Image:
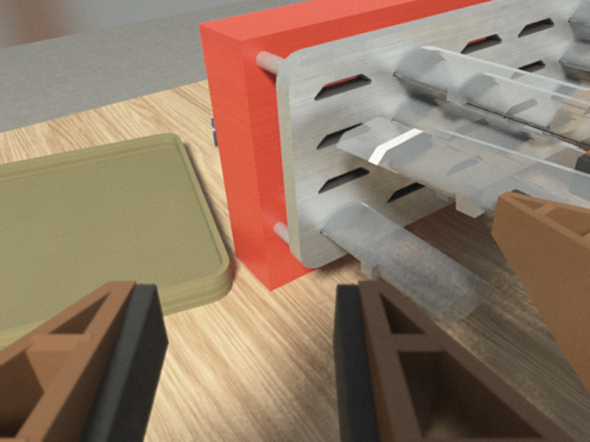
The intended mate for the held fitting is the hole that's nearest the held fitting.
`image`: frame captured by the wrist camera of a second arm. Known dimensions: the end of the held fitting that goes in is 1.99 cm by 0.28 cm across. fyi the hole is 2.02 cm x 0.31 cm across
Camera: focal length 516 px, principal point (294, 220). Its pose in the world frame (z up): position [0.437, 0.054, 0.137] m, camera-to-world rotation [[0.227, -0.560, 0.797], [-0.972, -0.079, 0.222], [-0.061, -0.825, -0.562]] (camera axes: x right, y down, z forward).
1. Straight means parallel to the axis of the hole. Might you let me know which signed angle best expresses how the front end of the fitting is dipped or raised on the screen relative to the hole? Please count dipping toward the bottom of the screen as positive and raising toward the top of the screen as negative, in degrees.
+4°
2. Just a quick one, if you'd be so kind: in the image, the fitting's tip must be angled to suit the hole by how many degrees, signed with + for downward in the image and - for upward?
-4°
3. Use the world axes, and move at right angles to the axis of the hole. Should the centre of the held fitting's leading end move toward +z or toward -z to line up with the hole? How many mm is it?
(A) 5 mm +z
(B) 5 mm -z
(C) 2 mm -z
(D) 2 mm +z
B
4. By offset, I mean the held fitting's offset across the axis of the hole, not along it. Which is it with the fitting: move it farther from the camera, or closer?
Move it farther from the camera, 4 mm.
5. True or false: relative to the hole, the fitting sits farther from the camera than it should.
False
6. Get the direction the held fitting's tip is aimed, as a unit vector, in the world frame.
[0.68, 0.73, -0.08]
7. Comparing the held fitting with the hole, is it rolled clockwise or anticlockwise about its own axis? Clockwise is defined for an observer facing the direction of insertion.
Anticlockwise
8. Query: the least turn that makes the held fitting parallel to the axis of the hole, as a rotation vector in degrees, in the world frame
[3, -3, 0]
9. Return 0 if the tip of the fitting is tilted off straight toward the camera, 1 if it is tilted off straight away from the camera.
1
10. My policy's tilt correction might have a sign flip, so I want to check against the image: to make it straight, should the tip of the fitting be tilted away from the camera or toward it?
The tip should be tilted toward the camera.
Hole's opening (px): (344, 134)
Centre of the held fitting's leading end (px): (361, 129)
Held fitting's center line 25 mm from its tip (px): (426, 153)
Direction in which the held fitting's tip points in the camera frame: [-0.55, -0.37, 0.75]
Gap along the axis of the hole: 9 mm
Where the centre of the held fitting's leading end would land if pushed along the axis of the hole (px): (341, 119)
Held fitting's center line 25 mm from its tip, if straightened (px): (425, 160)
